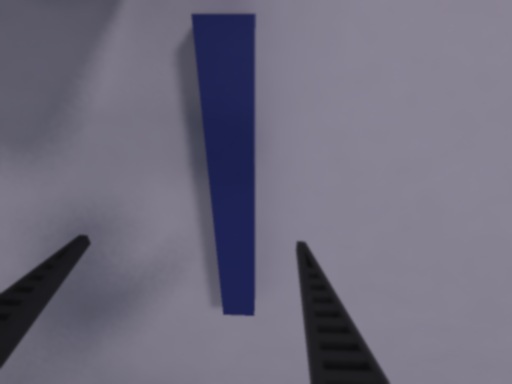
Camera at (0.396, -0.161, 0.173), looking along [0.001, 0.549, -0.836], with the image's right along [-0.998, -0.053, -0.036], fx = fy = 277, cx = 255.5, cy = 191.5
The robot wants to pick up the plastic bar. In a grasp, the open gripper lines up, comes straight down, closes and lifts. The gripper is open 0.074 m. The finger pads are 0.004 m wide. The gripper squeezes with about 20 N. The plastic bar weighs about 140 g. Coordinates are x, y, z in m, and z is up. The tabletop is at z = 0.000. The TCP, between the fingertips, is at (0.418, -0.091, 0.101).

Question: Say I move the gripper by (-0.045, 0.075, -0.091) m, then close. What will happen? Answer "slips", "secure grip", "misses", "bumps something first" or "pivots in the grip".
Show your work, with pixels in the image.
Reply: Open fingertips: (235, 233) and (331, 236)
Their height above the table: 0.010 m
Way in: a finger hits the plastic bar at (230, 242).
Answer: bumps something first

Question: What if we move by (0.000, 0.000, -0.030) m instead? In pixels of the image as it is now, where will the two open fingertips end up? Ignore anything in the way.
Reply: (124, 193) and (289, 197)

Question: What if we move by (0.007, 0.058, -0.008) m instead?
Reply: (116, 313) and (265, 319)
